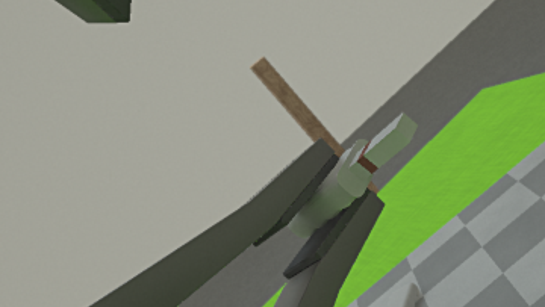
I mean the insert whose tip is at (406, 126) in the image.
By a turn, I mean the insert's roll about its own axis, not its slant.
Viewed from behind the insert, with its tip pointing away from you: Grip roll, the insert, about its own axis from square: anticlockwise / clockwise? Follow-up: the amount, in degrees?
6° clockwise
